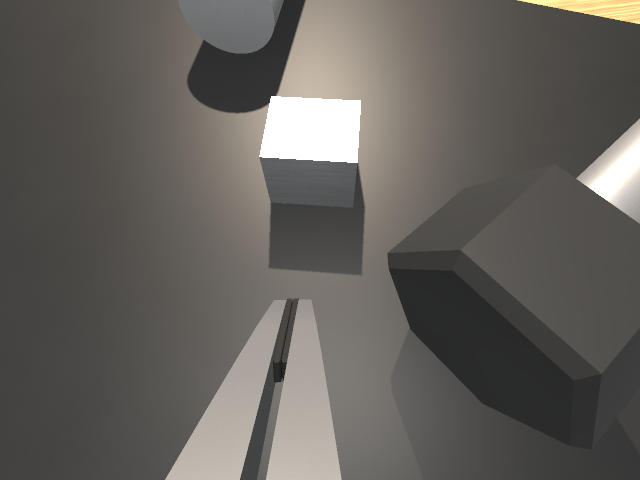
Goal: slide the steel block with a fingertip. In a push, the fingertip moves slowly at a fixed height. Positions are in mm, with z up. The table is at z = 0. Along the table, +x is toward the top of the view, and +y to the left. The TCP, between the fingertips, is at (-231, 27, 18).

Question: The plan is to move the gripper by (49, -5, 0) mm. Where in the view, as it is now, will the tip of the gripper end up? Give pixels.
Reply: (310, 167)

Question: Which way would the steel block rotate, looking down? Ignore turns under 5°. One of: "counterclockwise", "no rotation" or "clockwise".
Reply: no rotation
